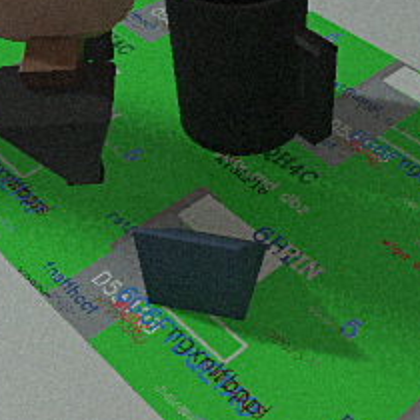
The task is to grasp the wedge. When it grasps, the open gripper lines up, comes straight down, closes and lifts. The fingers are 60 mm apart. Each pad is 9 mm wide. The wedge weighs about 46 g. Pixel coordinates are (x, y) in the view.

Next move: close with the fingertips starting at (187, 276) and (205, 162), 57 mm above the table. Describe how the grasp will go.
The fingers miss it, and close on air.
